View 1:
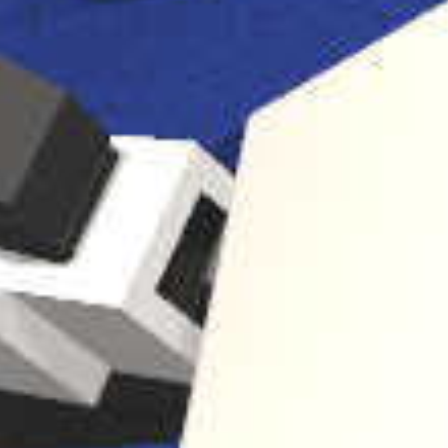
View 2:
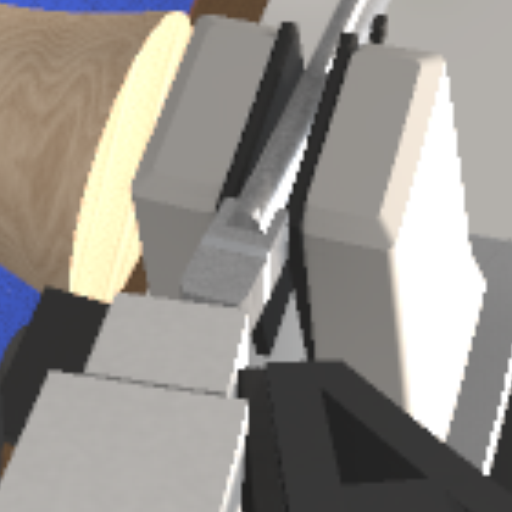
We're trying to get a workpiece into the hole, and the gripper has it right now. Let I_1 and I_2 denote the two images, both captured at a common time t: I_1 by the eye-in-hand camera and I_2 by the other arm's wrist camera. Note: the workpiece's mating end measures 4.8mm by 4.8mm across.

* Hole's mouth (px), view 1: (211, 267)
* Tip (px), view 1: (247, 260)
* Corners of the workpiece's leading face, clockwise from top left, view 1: (233, 201), (290, 243), (262, 318), (203, 278)
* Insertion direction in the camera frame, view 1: [-0.78, 0.00, 0.63]
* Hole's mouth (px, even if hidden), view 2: (180, 349)
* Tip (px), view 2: (210, 318)
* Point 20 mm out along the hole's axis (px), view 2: (232, 180)
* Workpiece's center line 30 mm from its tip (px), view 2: (330, 75)
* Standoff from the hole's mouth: 3.4 mm
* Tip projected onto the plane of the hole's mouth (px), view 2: (200, 351)
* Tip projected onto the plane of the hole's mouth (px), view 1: (195, 253)

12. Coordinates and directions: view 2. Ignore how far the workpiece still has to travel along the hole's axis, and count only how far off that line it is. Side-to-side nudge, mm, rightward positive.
-1.3 mm

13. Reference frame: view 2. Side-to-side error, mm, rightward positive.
1.3 mm

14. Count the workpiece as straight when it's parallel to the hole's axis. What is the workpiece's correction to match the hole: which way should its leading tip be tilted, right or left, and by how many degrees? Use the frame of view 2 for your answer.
Right, 8 degrees

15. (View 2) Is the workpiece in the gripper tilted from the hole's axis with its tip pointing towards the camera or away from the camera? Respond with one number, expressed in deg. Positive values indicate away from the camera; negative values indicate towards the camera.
7
